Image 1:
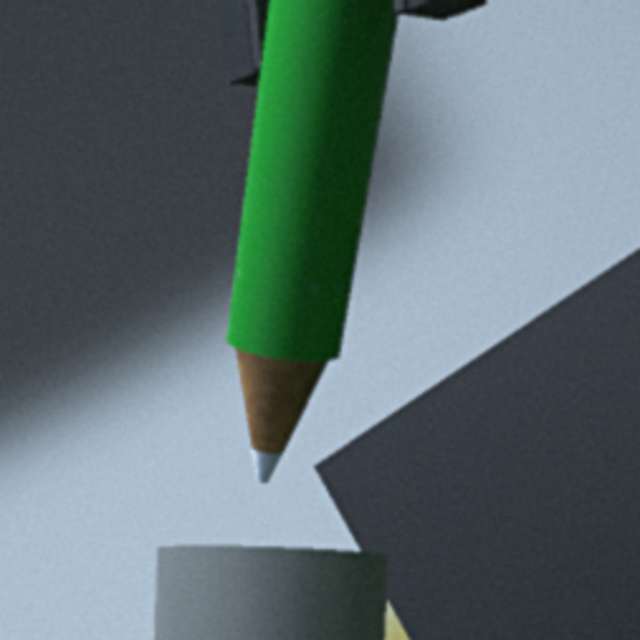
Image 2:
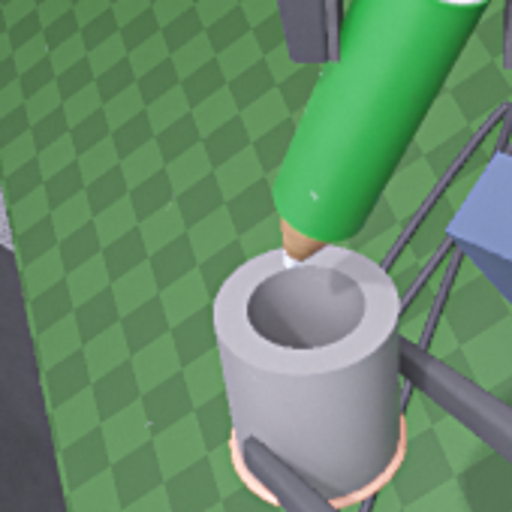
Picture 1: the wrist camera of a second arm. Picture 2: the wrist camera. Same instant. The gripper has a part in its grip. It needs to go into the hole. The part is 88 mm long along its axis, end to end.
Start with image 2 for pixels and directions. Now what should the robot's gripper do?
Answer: Tilt the part's back end 19° left and 16° to the far side, pivoting on its leading end. Move the part 2.5 mm right. Then guide it straight in.
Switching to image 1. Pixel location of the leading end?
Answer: (262, 481)
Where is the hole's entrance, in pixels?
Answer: (272, 552)
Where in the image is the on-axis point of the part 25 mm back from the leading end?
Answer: (286, 325)
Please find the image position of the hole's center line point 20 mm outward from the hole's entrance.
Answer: (277, 427)
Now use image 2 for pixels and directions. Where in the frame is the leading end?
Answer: (289, 264)
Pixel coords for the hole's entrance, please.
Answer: (306, 305)
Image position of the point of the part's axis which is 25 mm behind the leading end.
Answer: (326, 189)
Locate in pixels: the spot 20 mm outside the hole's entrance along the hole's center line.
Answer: (299, 231)
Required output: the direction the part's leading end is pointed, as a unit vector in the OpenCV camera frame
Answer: [-0.36, 0.49, 0.79]
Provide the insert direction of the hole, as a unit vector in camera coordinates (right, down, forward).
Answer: [-0.01, 0.70, 0.72]
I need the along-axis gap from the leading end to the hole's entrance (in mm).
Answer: 11.5 mm
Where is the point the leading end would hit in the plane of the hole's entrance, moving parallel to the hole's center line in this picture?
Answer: (294, 306)
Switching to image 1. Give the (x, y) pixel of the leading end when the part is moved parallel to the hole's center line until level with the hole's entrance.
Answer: (260, 552)
